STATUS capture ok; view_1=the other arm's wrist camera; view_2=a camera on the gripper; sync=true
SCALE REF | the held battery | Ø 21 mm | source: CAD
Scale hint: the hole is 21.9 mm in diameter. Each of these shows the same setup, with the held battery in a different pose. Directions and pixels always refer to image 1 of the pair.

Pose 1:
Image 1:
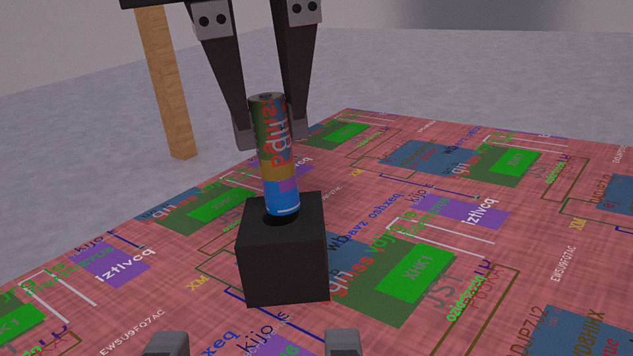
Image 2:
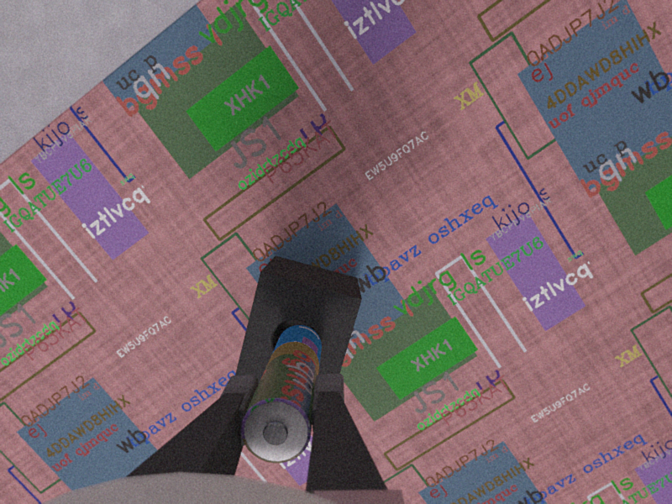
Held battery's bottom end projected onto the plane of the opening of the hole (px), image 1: (284, 215)

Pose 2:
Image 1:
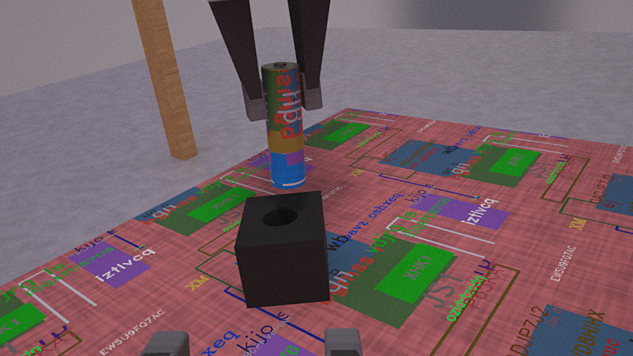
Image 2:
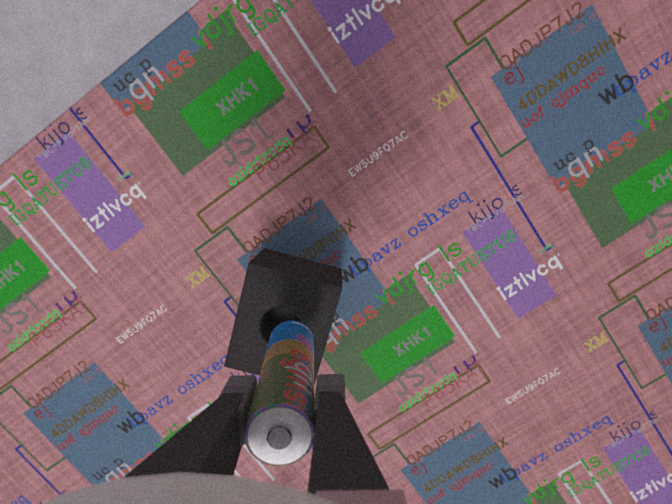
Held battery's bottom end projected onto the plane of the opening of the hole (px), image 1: (292, 212)

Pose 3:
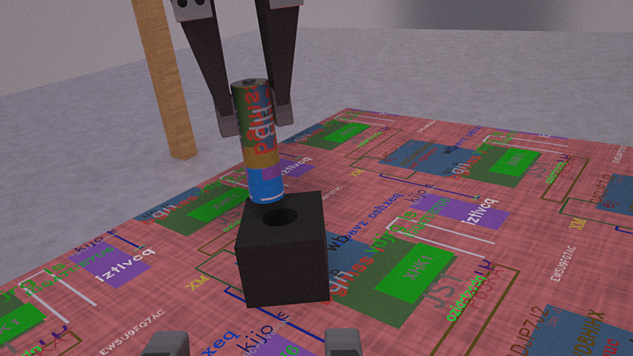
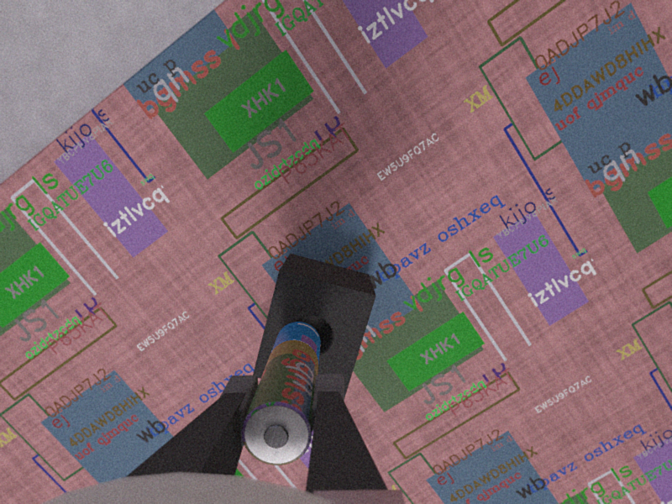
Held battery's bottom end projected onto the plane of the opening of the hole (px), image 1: (271, 216)

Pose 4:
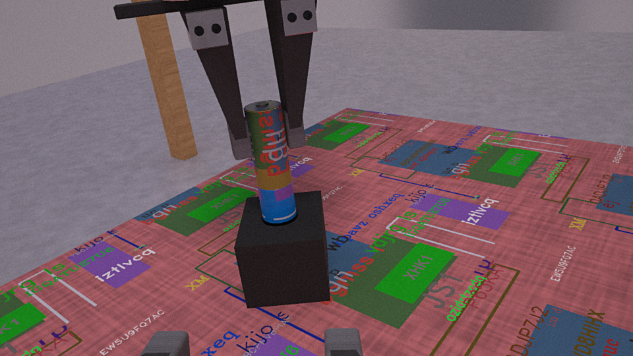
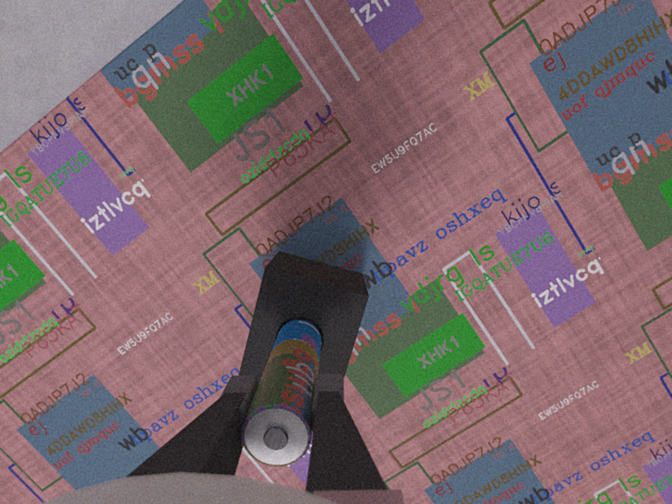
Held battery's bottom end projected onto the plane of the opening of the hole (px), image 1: (279, 216)
